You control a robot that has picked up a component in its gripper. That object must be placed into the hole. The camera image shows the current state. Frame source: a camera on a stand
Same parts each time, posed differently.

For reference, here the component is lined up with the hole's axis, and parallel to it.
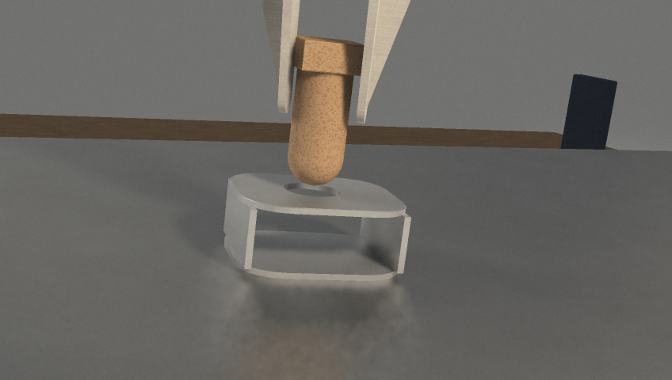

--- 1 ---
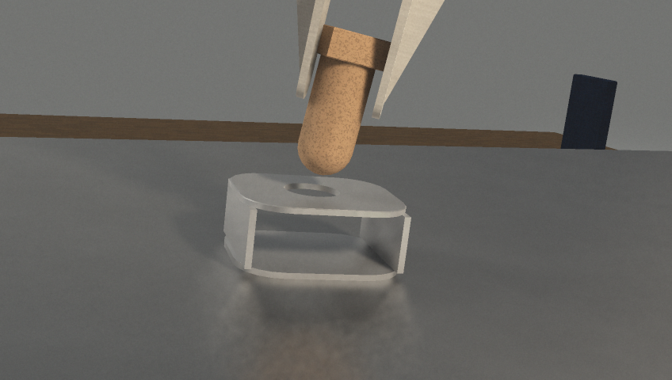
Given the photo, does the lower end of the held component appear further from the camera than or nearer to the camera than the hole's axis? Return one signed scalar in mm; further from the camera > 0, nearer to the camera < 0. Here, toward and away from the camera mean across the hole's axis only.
0.7
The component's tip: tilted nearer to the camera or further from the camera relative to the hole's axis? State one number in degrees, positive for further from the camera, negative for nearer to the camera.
-3
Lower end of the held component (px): (318, 173)
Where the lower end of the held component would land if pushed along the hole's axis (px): (316, 190)

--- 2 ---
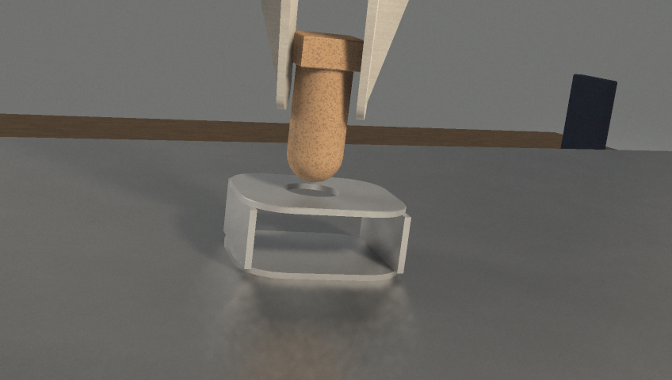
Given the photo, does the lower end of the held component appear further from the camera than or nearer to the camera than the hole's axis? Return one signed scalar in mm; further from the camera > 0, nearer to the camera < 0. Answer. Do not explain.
-3.3
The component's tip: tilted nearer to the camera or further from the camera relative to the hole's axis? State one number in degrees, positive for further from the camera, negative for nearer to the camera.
1
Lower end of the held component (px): (312, 180)
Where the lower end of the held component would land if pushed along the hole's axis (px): (310, 191)
